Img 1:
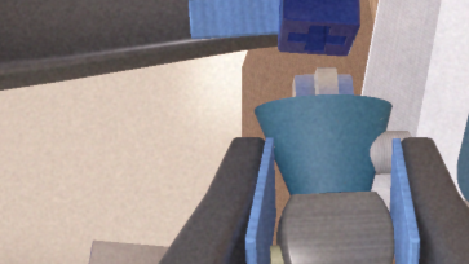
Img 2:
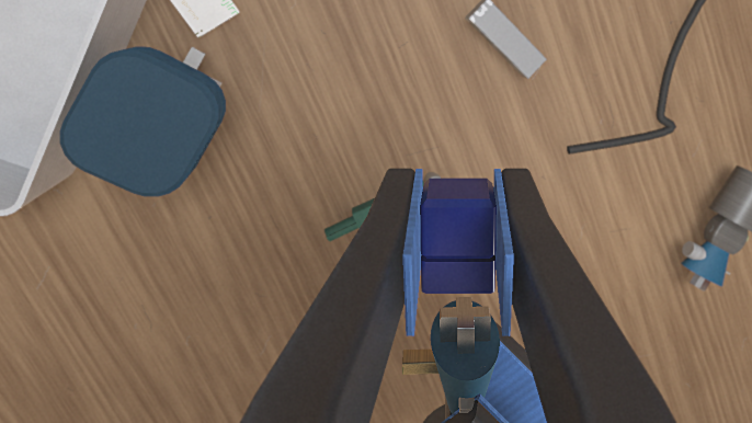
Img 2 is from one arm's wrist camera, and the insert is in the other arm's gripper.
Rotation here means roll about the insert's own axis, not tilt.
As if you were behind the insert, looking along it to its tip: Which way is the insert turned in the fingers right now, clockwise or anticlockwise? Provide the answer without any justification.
clockwise
